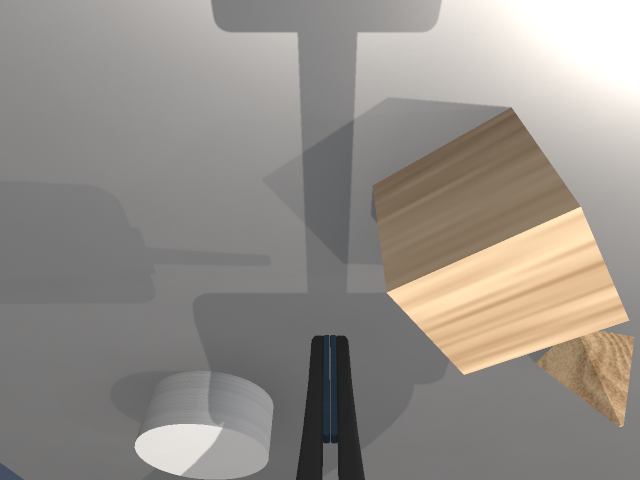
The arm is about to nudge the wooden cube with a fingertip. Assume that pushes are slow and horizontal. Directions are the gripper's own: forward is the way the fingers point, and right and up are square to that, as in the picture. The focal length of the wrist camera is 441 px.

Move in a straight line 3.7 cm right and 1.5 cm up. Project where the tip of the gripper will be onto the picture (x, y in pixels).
[452, 310]

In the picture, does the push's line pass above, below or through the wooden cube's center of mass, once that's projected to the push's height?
Below it

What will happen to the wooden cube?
It slides, and turns counterclockwise by about 15° (seen from above).
